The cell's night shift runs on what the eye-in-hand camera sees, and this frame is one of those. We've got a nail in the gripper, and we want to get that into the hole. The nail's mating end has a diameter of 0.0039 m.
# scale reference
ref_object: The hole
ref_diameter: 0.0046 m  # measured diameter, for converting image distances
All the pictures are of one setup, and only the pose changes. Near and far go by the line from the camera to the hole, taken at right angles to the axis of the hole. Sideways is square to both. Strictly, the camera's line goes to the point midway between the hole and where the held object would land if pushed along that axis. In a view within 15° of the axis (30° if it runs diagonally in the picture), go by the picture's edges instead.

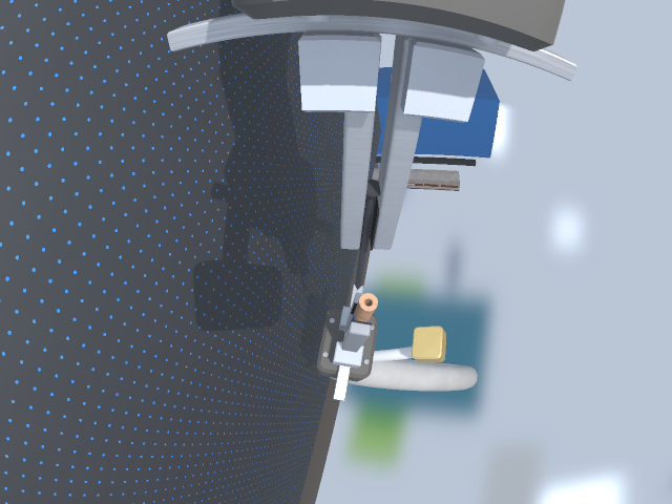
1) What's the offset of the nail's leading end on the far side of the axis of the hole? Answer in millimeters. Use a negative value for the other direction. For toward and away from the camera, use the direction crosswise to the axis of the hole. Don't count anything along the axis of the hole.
2.9
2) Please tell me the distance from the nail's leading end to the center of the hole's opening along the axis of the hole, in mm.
4.3

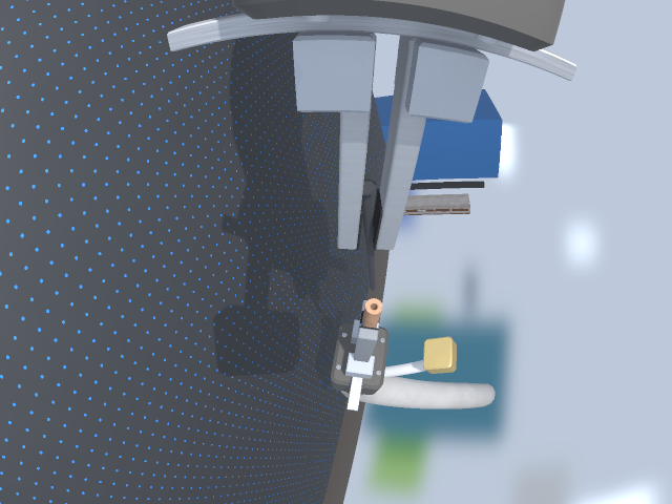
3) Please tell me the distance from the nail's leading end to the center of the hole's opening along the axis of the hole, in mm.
19.2

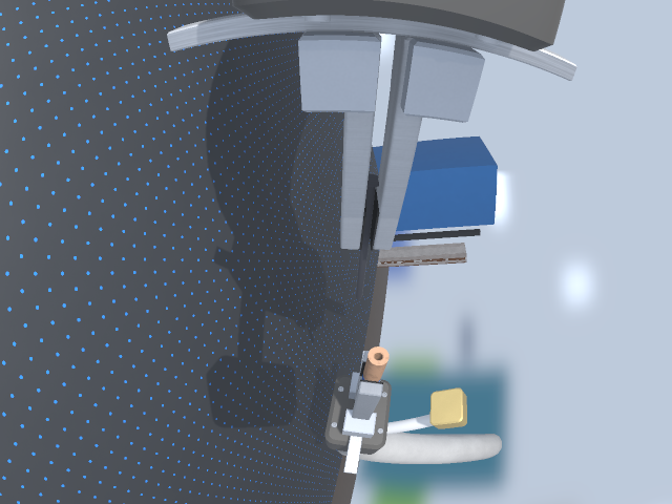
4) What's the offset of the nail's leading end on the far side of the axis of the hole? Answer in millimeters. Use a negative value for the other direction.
26.8
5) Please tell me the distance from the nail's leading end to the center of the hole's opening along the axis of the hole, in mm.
7.8
